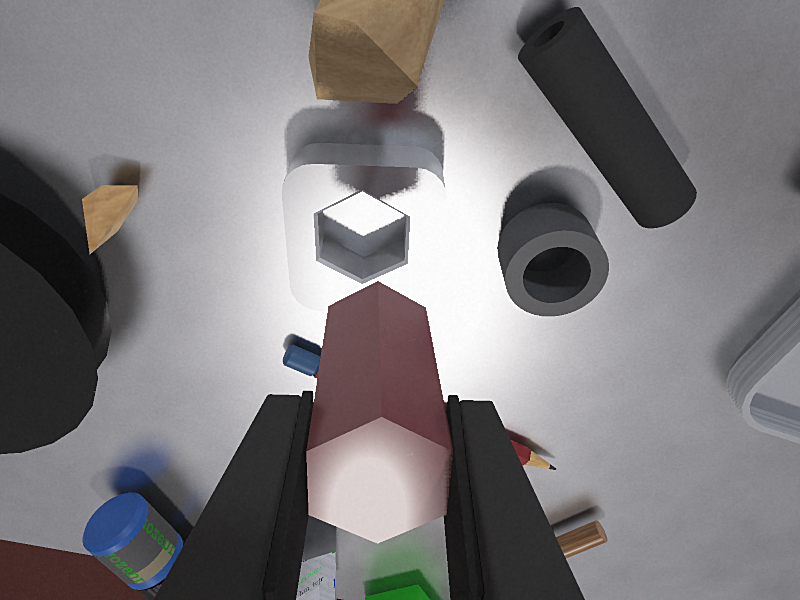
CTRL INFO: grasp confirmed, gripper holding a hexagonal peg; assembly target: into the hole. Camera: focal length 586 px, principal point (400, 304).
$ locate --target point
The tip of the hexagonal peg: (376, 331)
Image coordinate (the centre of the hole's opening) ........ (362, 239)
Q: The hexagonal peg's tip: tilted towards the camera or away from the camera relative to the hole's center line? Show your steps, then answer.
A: Tip at (376, 331)
30 mm back along its center line: (378, 408)
If it were straight, that would be at (372, 430)
The difference has a component of 20.0 px towards the camera
At about 3.66 px/mm, that's 20.0 / 3.66 = 5.5 mm
Its tail end leans asin(5.5 / 30) = 11° that way, so its tip points away from the camera
Final answer: away

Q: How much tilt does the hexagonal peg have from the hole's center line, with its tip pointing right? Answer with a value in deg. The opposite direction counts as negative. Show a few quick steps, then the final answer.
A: Tip at (376, 331)
30 mm back along its center line: (378, 408)
If it were straight, that would be at (372, 430)
The difference has a component of 4.0 px right
At about 5.31 px/mm, that's 4.0 / 5.31 = 0.8 mm
Its tail end leans asin(0.8 / 30) = 2° that way, so its tip points left
Final answer: -2

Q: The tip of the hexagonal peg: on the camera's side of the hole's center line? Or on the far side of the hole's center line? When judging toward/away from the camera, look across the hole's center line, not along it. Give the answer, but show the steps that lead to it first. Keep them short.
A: Tip at (376, 331), hole at (362, 239)
Gap along the axis ≈ 36.9 mm
Pushed straight in, it lands at (380, 249)
Its miss has a component of 8.5 px away from the camera
Scale that way ≈ 3.08 px/mm
Offset = 8.5 / 3.08 = 2.8 mm
Final answer: far side

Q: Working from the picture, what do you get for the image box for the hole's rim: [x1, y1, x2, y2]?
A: [317, 196, 406, 278]

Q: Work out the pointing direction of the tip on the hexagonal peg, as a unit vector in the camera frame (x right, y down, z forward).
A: [-0.05, -0.44, 0.90]

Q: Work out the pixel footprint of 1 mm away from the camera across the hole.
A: 3.1

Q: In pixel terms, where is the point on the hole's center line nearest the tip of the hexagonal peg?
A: (354, 320)
